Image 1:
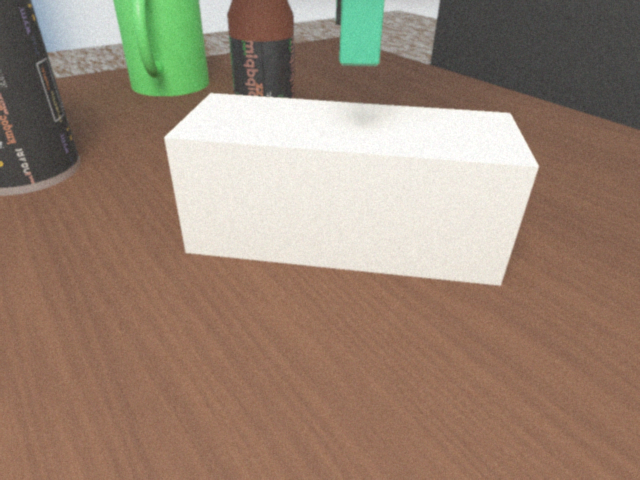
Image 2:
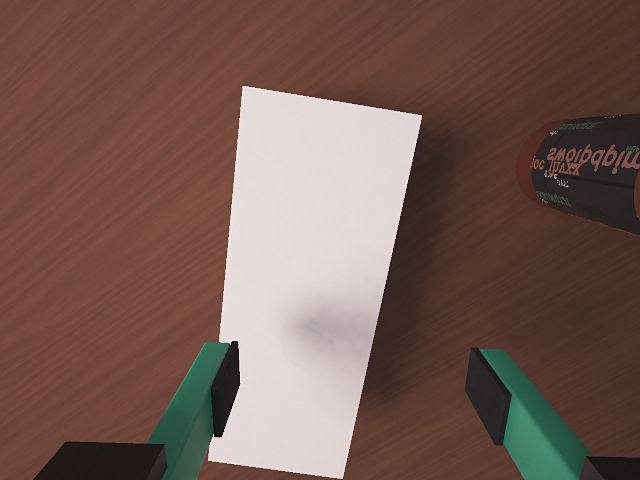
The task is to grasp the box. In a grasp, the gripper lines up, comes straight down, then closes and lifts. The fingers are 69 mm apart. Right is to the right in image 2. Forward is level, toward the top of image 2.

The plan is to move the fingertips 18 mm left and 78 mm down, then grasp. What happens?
It's held firmly, and lifts cleanly.
